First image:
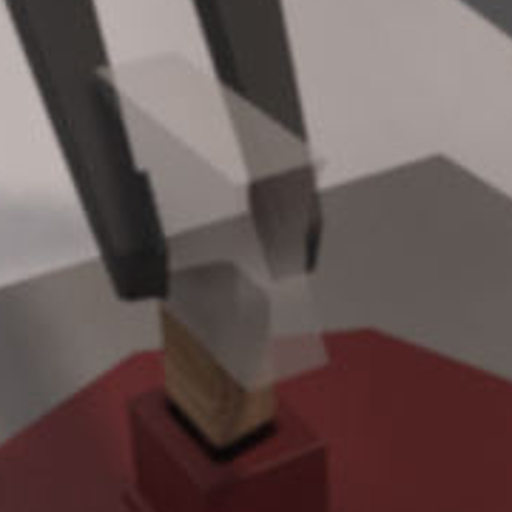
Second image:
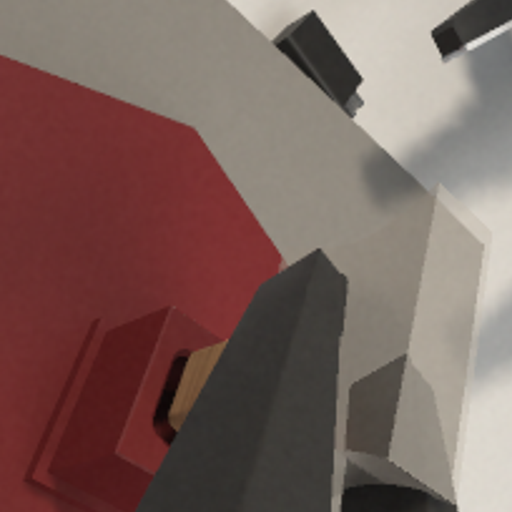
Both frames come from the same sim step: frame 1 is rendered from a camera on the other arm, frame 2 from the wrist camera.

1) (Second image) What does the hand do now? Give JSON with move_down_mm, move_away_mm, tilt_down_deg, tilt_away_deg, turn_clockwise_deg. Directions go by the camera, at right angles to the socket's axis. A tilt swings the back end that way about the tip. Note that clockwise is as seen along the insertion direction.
{"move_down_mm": 0.1, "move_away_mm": -0.1, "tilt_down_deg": 0, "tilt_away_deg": 0, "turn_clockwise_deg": 0}
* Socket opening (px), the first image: (224, 418)
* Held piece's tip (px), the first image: (223, 406)
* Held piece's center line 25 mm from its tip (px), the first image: (214, 274)
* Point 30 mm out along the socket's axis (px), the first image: (213, 259)
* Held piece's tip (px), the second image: (205, 402)
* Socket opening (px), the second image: (195, 405)
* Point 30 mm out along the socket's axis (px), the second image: (320, 368)
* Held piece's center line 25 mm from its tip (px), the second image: (309, 371)
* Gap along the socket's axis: 2 mm
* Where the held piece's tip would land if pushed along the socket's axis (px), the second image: (195, 405)
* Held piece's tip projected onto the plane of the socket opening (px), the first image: (224, 419)
